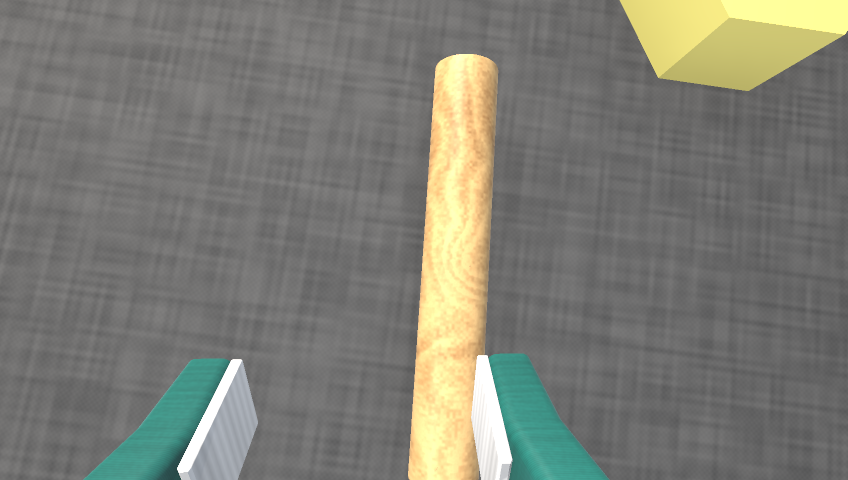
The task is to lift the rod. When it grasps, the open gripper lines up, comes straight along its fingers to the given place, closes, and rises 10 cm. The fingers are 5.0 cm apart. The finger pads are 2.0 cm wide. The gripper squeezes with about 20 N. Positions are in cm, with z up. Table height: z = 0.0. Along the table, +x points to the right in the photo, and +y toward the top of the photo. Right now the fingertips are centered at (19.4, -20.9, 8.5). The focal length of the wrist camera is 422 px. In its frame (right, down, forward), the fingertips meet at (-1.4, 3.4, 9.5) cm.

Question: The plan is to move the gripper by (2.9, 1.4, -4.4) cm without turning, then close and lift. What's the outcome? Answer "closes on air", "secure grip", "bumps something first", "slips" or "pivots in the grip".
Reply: closes on air

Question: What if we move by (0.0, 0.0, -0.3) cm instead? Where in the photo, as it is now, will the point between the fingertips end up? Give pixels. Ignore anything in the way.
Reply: (365, 386)

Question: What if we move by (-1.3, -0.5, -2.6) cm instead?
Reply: (328, 386)

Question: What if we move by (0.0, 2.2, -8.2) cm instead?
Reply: (384, 290)

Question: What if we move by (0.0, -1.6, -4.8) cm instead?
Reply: (377, 404)

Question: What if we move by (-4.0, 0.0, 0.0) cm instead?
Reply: (181, 390)

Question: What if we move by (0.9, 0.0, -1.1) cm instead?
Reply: (402, 379)
